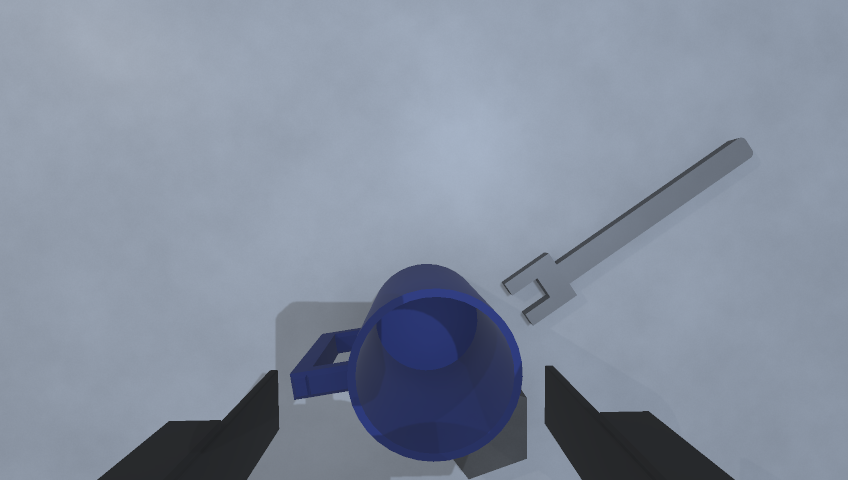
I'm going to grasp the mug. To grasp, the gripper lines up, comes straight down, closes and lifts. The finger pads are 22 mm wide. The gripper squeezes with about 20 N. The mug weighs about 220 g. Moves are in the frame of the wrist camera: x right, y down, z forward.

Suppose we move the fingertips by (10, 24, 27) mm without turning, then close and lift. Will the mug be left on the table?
No.

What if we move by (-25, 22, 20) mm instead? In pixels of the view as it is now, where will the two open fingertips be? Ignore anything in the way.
(235, 435) and (469, 429)

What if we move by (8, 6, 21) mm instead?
(316, 393) and (546, 388)

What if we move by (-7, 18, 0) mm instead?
(260, 448) and (525, 442)

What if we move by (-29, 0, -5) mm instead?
(190, 405) and (467, 400)

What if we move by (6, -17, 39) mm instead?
(323, 327) and (531, 324)

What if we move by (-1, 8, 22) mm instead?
(296, 398) and (527, 394)

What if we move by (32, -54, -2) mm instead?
(367, 249) and (634, 247)

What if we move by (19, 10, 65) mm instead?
(361, 368) and (543, 364)
